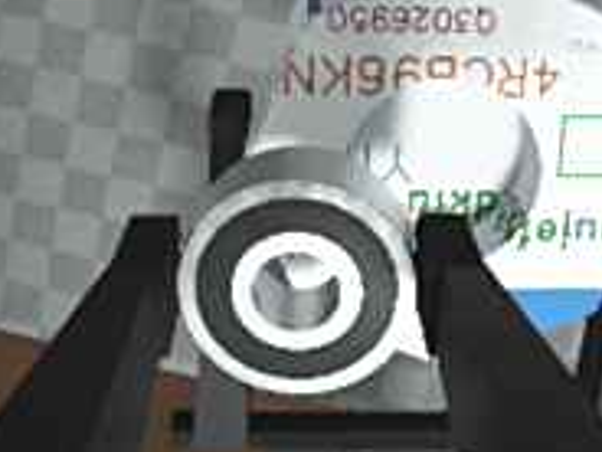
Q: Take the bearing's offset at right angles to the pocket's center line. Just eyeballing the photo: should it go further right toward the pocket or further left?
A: It should go further right.

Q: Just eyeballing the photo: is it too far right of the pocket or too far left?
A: It's too far left.

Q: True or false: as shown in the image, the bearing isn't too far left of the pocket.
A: False
